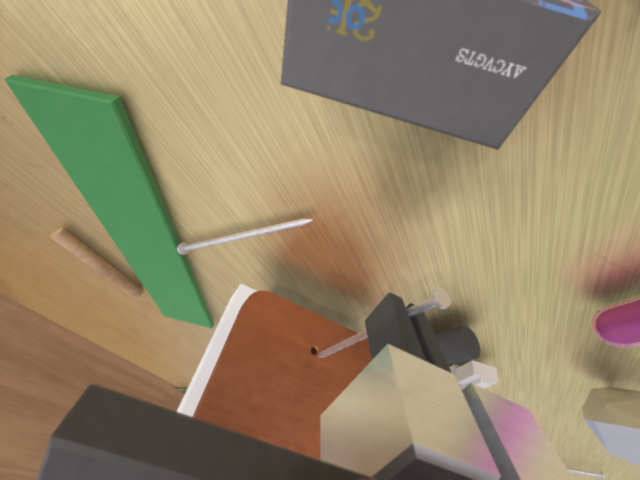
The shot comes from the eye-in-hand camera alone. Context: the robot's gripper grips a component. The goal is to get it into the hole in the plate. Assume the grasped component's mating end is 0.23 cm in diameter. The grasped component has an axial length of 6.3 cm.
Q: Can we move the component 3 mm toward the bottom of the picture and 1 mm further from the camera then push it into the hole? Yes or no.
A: No. That move goes the wrong way. Move the component 3 mm toward the top of the picture and 1 mm further from the camera. Then push it straight in.
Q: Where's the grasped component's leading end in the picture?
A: (317, 357)
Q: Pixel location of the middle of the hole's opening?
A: (314, 350)
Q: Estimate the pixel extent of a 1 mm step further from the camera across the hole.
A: 2.3
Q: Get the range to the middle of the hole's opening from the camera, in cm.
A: 12.8 cm
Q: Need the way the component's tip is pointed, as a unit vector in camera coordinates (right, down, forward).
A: [-0.46, 0.50, 0.74]
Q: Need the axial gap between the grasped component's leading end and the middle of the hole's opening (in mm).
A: 2 mm
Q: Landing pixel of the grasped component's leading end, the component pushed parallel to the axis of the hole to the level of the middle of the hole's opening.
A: (315, 358)
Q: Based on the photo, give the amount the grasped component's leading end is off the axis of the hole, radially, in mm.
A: 3 mm
